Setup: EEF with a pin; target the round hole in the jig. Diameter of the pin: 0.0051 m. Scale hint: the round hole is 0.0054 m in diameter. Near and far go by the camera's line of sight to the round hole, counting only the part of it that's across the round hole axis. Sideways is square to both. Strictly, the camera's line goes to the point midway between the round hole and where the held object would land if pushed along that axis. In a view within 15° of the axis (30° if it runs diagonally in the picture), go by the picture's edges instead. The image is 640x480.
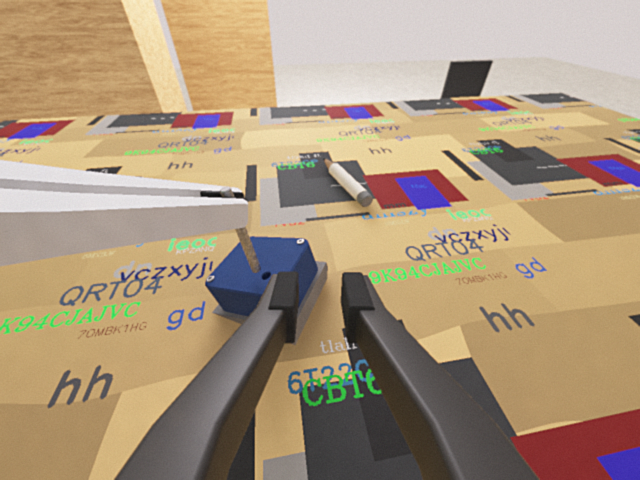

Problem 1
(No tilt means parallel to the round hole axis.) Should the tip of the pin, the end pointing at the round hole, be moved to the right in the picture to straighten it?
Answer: Yes
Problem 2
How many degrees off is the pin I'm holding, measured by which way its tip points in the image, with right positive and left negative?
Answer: -6°
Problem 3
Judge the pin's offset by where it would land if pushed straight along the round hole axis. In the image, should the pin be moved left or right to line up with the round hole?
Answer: Right
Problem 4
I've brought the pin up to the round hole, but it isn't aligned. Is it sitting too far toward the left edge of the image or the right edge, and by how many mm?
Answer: The left edge, 3 mm
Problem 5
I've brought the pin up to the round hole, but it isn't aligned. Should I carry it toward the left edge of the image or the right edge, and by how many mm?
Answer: The right edge, 3 mm
